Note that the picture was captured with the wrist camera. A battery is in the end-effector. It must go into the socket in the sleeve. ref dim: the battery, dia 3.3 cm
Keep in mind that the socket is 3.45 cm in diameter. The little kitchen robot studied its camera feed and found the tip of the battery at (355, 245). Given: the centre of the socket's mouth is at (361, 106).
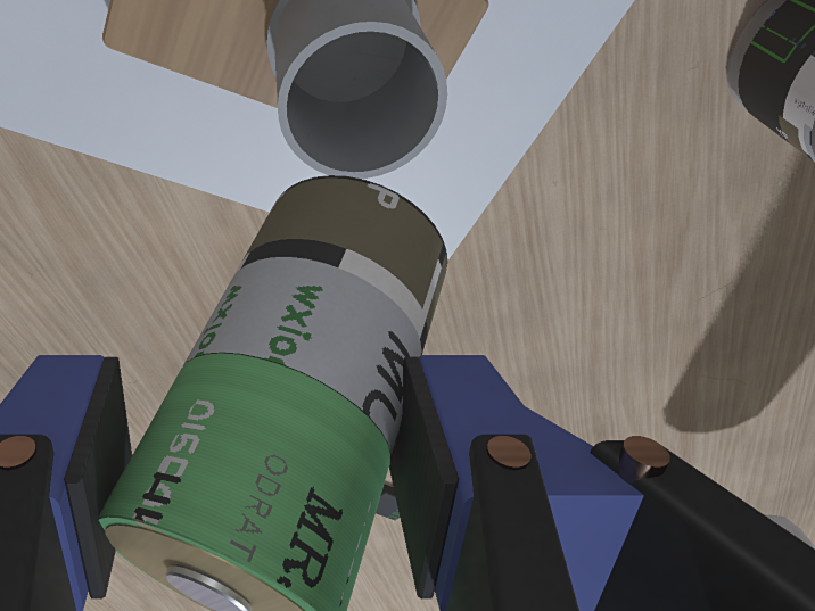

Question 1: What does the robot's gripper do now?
Tilt the battery's back end 25° to the right and 4° nearer to the camera, pivoting on its leading end. Move the battery 7.6 mm to the right and 4.4 mm nearer to the camera. Then guide it straight in.
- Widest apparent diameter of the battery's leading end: 184 px
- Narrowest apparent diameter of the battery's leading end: 121 px
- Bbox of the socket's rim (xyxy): [286, 31, 437, 171]
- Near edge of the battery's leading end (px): (333, 173)
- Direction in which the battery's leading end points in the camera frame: [0.38, -0.70, 0.60]
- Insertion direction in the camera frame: [0.00, -0.62, 0.79]
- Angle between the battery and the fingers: 30°
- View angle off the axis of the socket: 27°
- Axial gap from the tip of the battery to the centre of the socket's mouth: 43.8 mm
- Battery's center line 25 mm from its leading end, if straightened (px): (374, 346)
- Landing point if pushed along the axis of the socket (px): (333, 132)
